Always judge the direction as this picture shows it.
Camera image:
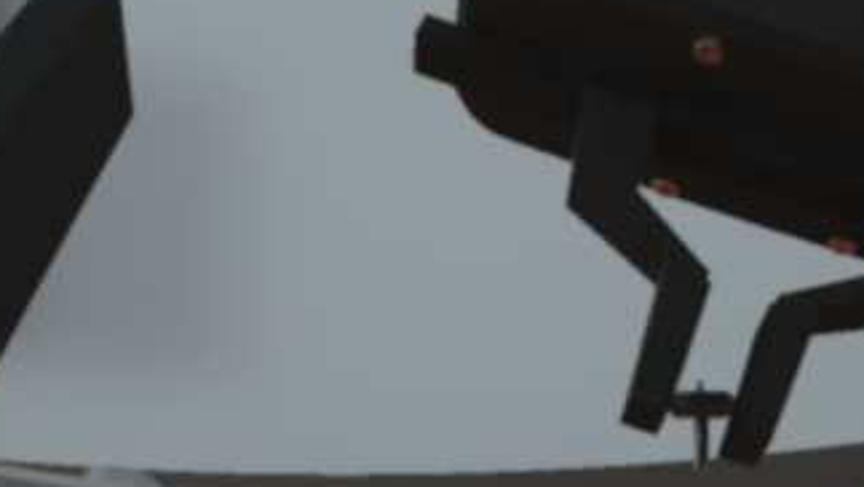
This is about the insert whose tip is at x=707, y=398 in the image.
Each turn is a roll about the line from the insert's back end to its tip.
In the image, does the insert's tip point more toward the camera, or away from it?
toward
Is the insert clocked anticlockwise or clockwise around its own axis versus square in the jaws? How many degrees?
anticlockwise, 19 deg
